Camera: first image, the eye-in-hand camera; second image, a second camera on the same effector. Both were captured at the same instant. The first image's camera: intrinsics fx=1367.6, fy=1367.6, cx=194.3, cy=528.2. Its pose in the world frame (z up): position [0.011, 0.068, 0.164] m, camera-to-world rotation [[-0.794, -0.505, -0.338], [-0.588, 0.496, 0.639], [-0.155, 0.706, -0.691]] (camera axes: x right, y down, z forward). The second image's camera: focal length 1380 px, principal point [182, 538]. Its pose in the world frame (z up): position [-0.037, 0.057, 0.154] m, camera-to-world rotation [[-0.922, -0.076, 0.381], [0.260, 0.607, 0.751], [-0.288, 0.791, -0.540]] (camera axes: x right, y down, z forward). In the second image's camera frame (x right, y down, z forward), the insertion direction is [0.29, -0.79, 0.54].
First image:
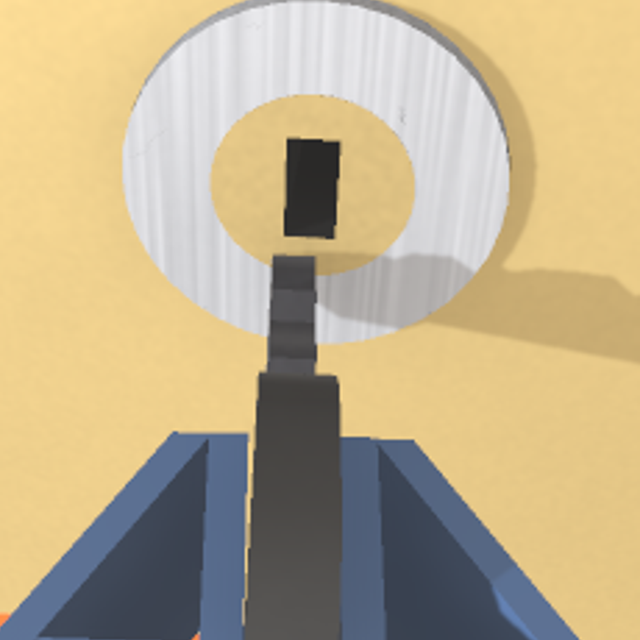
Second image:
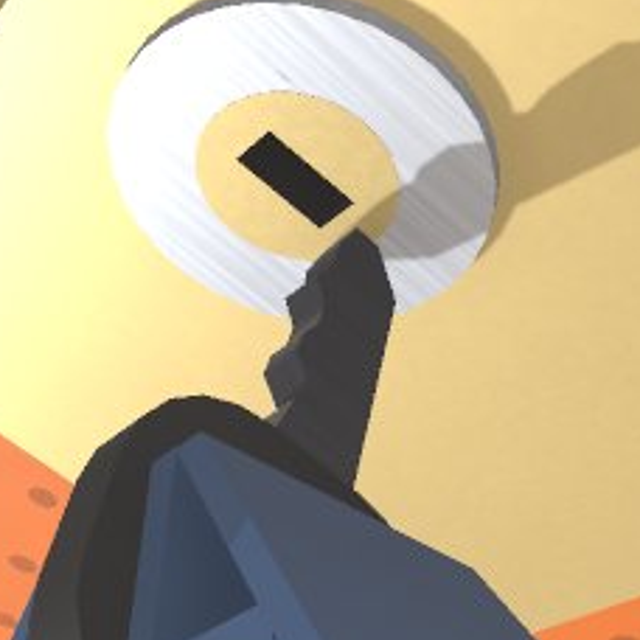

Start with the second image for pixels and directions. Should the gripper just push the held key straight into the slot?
Not yet. Swing the held key's rear end 5 deg further from the camera, pivoting on its tip. Move the held key 4.4 mm to the left and 3.3 mm nearer to the camera. Then guide it straight in.
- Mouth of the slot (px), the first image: [311, 189]
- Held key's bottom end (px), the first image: [292, 268]
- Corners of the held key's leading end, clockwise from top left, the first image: [272, 254], [315, 256], [312, 281], [270, 279]
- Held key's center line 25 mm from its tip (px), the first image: [285, 560]
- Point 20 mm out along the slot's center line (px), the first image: [272, 408]
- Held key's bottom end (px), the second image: [352, 248]
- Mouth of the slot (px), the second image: [295, 180]
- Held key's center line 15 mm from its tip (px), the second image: [304, 426]
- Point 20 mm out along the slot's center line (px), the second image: [197, 441]
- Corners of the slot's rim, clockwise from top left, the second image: [235, 158], [269, 129], [355, 202], [320, 228]
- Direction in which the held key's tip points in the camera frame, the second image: [0.24, -0.76, 0.61]
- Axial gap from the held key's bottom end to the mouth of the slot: 0.3 mm
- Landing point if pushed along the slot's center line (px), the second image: [353, 245]
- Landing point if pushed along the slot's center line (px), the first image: [293, 265]
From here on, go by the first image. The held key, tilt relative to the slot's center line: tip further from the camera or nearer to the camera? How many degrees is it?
Further, 1 deg
